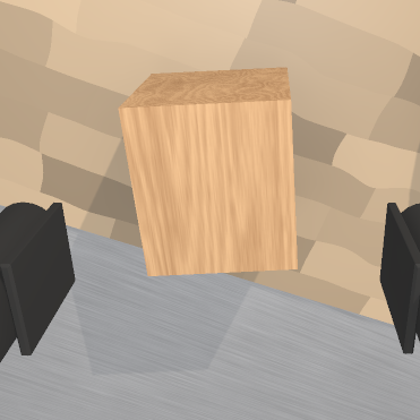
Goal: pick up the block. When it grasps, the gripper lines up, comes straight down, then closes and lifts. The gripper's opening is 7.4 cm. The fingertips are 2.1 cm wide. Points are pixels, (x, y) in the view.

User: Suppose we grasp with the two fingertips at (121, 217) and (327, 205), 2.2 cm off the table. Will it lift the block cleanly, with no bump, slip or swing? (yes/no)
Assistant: yes
